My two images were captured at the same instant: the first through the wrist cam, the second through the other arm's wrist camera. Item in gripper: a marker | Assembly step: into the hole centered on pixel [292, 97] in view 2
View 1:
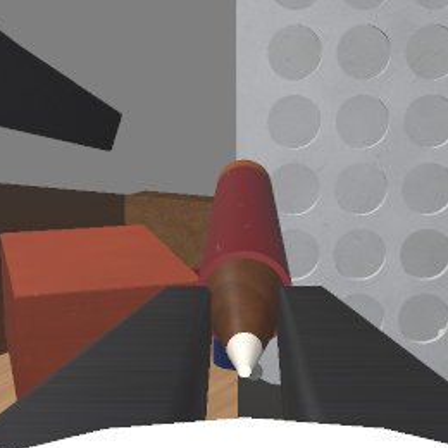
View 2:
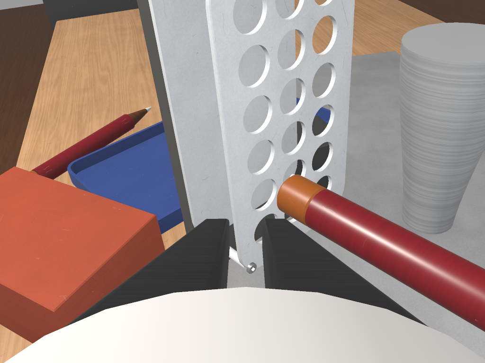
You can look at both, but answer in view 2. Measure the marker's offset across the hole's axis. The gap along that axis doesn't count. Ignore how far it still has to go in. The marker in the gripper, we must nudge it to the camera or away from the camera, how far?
Away from the camera, 18.4 mm.
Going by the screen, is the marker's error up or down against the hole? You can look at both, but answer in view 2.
The error is down on the screen.
